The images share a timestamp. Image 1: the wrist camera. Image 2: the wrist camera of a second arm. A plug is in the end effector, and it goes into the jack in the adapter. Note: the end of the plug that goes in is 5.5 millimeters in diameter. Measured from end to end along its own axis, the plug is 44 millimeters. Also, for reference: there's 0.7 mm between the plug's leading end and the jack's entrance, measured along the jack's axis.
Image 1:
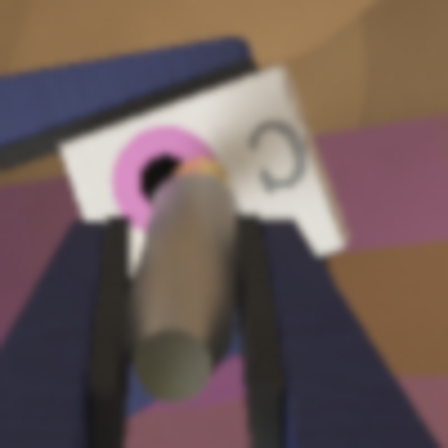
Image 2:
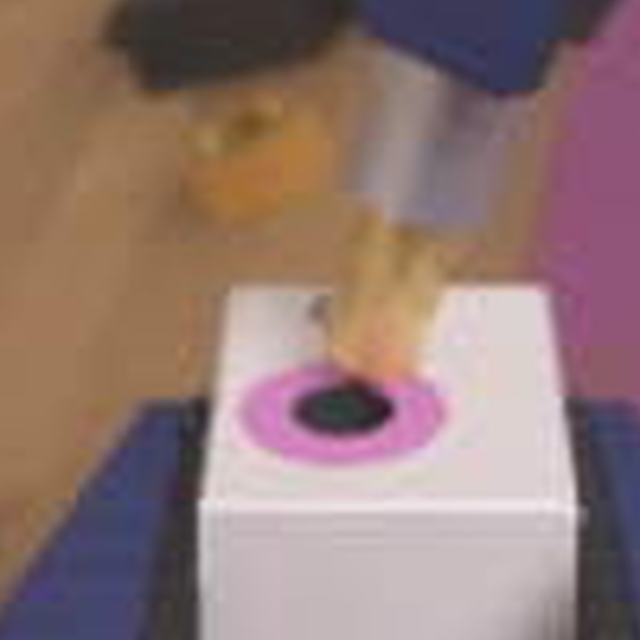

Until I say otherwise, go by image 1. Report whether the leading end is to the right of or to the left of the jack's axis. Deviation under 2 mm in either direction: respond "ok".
right
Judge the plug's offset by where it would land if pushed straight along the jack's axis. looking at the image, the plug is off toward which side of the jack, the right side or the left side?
the right side
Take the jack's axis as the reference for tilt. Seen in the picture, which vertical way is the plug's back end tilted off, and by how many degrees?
Down, 16°
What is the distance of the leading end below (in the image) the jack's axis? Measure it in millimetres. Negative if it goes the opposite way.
0.0
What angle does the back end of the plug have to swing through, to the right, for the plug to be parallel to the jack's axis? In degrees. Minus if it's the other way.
-4
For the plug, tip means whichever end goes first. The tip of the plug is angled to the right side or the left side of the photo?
It is angled to the left side.
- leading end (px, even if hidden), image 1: (201, 181)
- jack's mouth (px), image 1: (165, 181)
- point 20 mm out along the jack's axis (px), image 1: (134, 188)
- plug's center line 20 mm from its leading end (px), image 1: (190, 251)
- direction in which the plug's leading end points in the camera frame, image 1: [0.06, -0.12, 0.99]
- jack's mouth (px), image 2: (342, 410)
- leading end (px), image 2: (365, 366)
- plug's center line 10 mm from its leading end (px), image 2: (416, 209)
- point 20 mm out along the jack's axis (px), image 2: (340, 62)
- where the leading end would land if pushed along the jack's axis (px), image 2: (365, 378)
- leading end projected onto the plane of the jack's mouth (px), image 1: (202, 181)
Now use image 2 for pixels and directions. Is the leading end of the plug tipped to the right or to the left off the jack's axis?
left
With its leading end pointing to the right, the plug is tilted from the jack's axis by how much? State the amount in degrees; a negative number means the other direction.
-16
